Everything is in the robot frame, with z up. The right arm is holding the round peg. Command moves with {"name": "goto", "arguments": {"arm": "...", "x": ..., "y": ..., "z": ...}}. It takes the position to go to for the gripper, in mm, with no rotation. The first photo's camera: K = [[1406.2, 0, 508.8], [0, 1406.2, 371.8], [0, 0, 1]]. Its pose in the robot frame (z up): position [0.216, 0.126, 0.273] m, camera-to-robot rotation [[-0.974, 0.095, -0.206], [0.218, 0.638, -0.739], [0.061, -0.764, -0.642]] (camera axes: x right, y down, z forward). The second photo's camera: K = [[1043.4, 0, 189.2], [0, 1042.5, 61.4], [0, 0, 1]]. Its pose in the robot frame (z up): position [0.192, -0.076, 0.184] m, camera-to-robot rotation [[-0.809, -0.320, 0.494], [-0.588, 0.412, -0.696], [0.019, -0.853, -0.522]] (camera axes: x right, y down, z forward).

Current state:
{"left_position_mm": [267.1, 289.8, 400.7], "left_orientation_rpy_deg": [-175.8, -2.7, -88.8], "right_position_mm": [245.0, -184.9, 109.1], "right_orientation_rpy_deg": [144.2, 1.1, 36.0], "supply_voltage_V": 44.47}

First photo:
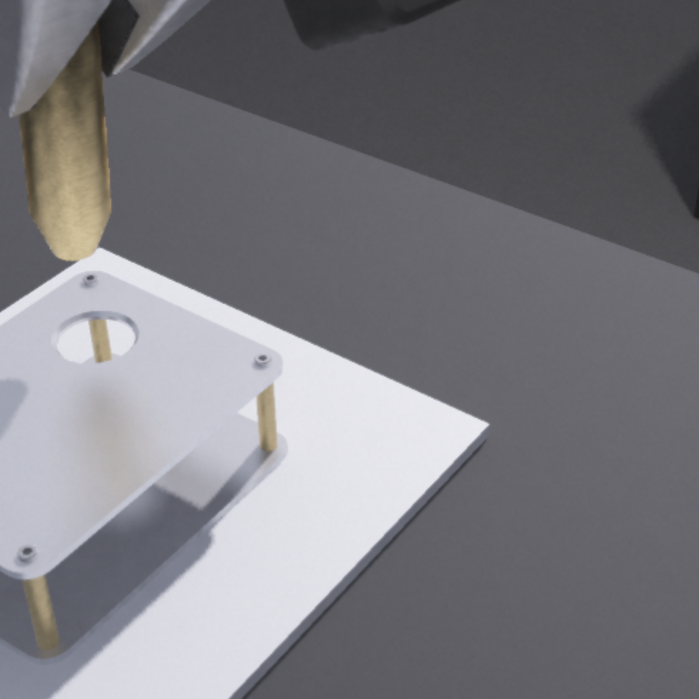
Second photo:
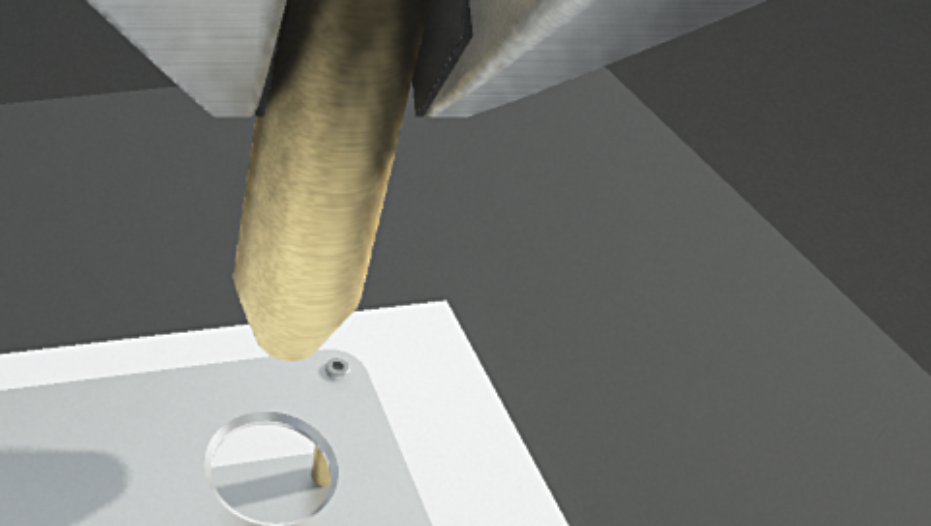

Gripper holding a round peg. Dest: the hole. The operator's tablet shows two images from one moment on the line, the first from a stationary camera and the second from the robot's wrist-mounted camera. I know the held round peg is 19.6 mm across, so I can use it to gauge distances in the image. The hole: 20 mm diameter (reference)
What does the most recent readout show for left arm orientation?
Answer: [-175.8, -2.7, -88.8]

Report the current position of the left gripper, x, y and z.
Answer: [267.1, 289.8, 400.7]
